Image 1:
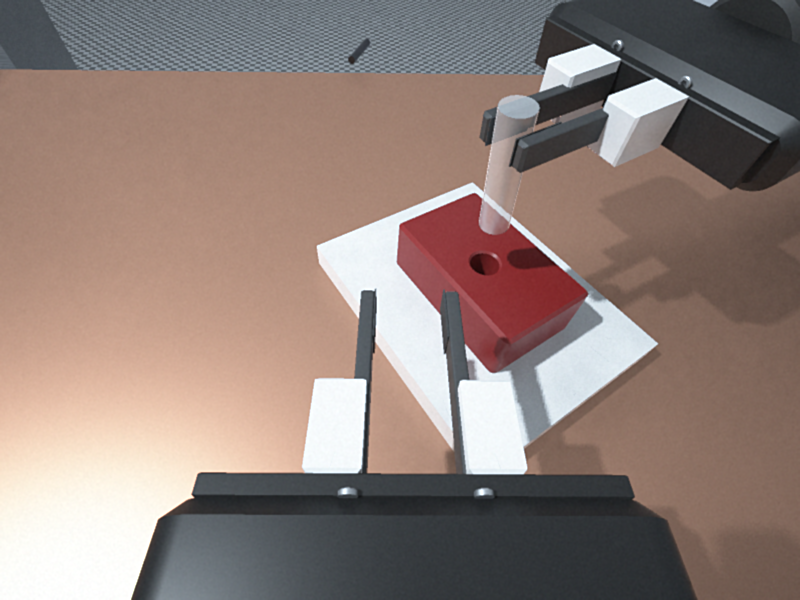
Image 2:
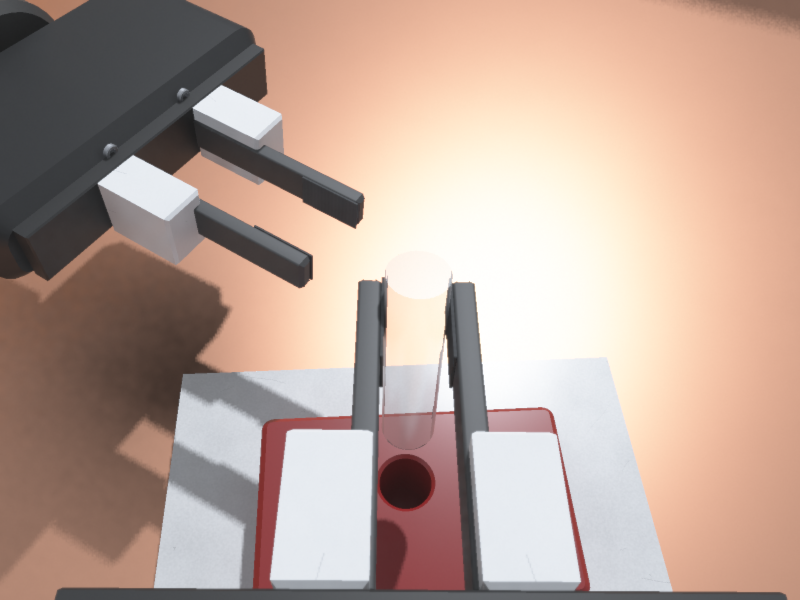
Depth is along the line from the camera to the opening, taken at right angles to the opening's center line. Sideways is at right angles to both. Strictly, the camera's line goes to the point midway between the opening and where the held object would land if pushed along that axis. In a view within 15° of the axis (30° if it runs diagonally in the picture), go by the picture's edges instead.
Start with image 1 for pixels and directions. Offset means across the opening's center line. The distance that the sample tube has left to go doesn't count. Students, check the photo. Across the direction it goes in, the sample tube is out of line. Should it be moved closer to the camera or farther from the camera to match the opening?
Farther
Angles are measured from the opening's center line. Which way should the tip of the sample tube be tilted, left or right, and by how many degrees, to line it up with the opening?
Left, 4 degrees
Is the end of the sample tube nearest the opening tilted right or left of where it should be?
right
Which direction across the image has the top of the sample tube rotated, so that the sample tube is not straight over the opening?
Left
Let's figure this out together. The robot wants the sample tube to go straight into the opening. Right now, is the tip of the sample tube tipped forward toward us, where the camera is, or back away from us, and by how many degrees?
Back away from us, 5 degrees.
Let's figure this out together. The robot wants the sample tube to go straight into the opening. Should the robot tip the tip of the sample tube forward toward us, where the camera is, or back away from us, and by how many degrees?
Forward toward us, 5 degrees.
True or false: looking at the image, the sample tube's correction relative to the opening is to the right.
True
